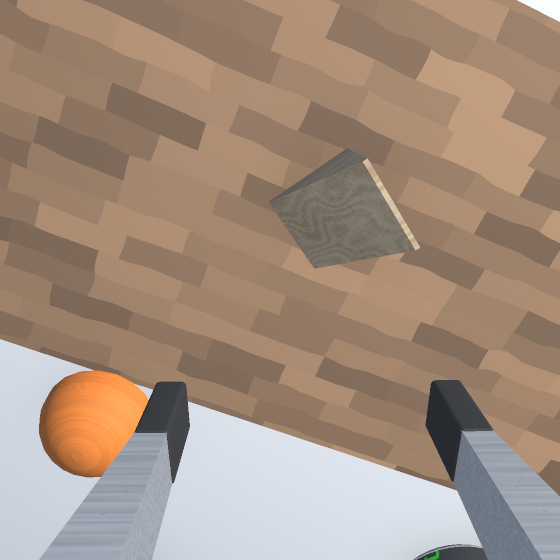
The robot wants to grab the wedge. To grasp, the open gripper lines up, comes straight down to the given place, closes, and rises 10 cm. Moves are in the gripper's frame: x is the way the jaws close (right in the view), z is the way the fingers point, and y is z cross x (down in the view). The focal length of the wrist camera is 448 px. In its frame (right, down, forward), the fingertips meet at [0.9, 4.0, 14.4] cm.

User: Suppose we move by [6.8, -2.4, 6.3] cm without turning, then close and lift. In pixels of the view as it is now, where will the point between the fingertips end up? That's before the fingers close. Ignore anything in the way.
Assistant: [455, 269]

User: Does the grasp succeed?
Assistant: No

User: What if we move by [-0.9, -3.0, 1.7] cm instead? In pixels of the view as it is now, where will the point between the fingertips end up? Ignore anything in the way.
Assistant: [278, 298]

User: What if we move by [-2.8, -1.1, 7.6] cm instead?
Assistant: [239, 287]

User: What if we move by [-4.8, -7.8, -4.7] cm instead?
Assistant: [40, 179]

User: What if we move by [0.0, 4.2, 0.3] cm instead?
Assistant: [305, 497]
